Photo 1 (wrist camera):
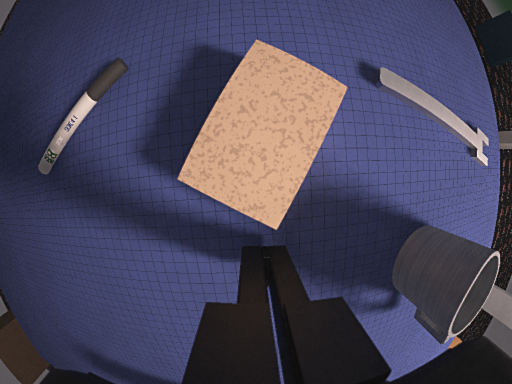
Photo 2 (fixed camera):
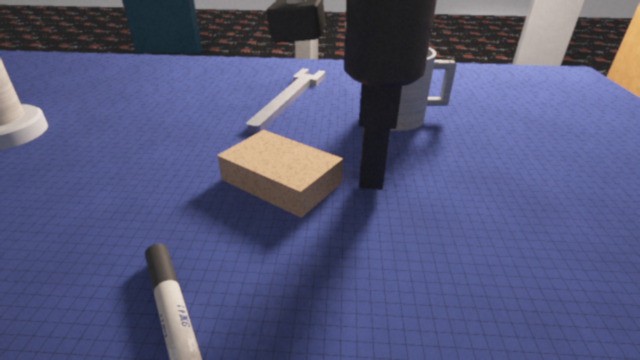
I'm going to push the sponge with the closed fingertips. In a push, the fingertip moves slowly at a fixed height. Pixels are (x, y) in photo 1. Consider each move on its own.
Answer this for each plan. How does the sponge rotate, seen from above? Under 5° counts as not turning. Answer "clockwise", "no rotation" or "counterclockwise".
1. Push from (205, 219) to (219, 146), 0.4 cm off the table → clockwise
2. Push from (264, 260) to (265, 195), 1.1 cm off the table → no rotation
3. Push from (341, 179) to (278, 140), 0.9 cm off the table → no rotation
